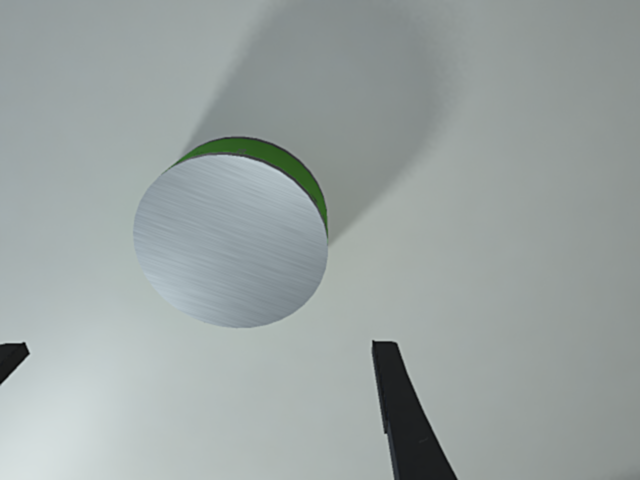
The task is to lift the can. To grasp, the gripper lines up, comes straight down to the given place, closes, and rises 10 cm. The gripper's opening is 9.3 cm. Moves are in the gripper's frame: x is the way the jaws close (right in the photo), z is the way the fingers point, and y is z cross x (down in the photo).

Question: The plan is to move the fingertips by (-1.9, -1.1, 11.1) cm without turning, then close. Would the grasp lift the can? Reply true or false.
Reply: false
